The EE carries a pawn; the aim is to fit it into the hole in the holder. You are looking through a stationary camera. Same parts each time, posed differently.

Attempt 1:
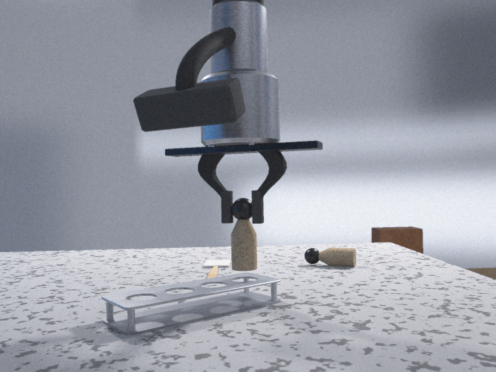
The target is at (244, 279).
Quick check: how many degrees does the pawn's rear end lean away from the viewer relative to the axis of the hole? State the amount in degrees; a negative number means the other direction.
0
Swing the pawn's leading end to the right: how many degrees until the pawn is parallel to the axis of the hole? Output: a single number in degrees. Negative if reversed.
0
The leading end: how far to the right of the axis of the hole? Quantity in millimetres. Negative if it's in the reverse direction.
0
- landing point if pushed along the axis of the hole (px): (244, 279)

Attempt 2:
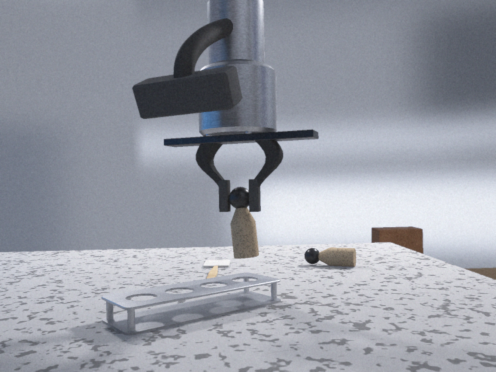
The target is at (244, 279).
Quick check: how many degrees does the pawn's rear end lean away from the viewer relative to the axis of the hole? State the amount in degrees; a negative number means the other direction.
2
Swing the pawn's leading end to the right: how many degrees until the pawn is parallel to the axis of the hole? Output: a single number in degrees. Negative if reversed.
-5
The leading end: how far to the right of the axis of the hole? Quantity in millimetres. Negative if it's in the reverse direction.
2
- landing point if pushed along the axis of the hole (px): (247, 277)

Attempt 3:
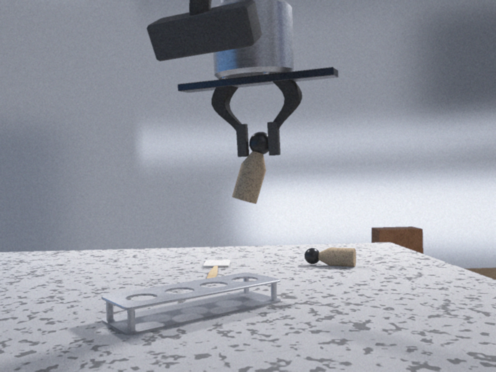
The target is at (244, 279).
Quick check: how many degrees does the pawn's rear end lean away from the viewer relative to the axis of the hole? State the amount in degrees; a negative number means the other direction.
-1
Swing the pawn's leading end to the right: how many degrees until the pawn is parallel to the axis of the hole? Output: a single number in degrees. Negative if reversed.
17
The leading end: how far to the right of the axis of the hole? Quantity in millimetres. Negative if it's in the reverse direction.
1
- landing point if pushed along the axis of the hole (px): (245, 278)

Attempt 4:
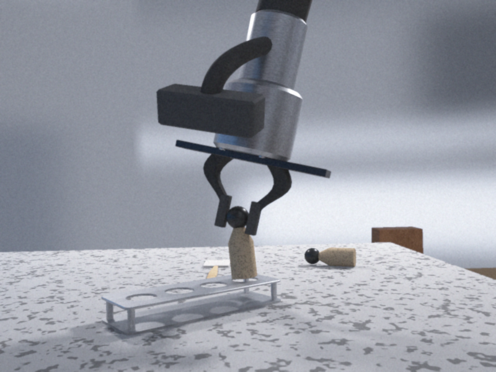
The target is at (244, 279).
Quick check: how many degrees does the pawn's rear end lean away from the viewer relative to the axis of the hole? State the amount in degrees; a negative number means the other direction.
2
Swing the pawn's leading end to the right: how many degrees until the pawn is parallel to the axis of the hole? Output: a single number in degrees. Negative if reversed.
-5
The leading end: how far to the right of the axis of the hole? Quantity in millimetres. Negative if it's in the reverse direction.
0
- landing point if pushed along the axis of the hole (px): (244, 279)

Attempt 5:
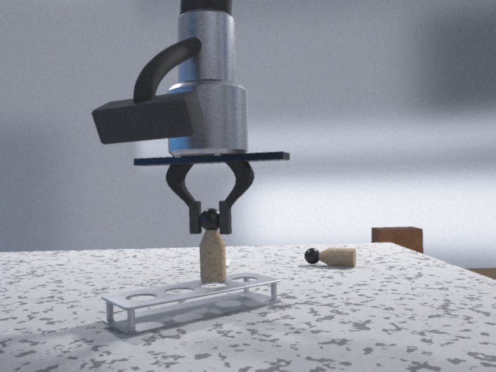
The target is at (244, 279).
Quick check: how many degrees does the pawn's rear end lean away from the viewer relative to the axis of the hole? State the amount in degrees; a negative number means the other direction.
2
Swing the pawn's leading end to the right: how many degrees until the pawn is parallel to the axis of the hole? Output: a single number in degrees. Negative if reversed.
-1
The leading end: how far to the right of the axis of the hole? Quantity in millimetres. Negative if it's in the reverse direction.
-26
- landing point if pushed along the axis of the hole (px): (213, 280)

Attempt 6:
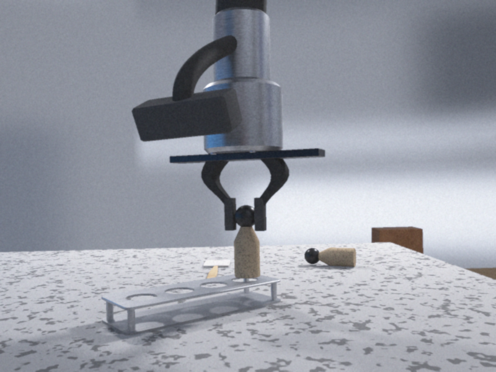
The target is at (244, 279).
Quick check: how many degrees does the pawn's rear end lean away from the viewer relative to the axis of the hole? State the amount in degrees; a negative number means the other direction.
0
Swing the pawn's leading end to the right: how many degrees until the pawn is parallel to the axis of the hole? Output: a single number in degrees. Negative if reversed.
0
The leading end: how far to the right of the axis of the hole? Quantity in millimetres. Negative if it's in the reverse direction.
2
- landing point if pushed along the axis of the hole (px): (247, 278)

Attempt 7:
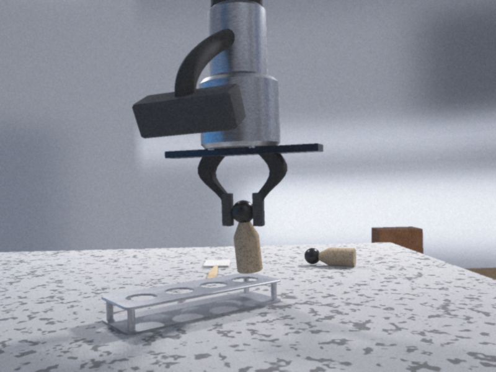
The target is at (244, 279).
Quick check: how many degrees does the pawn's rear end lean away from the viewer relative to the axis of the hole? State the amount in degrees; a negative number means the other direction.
-5
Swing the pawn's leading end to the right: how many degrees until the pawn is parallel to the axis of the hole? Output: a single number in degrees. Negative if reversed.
-5
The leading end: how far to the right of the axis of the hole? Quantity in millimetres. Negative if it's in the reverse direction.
5
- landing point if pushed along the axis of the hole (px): (250, 278)

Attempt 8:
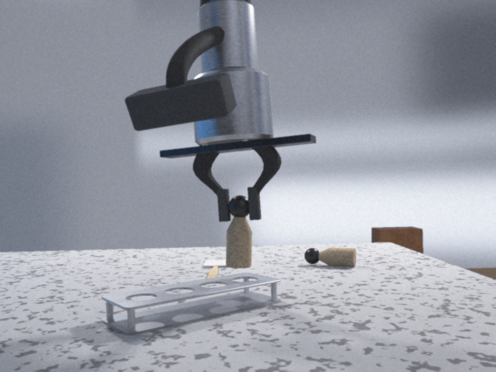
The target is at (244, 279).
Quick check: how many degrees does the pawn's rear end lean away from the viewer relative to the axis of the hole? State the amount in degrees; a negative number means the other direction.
-1
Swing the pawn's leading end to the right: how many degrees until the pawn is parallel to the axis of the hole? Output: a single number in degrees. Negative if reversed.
3
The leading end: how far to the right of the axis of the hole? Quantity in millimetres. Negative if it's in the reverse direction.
-5
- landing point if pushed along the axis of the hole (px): (238, 278)
